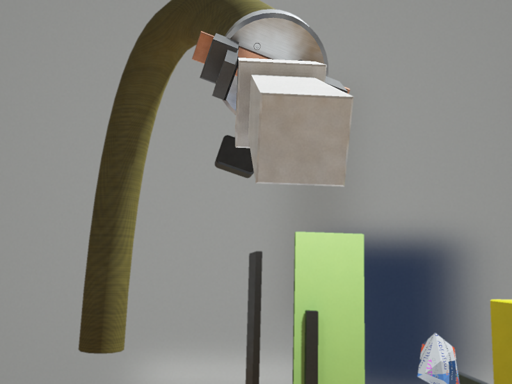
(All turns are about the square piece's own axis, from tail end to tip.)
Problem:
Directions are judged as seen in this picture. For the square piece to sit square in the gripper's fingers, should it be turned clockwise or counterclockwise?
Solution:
Clockwise

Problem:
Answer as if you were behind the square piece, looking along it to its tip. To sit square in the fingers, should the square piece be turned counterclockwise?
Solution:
Yes

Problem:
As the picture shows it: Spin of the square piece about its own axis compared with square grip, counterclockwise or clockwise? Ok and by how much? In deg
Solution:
Counterclockwise, 18°

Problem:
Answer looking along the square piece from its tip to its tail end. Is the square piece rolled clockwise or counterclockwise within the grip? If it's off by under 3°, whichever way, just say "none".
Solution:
Counterclockwise
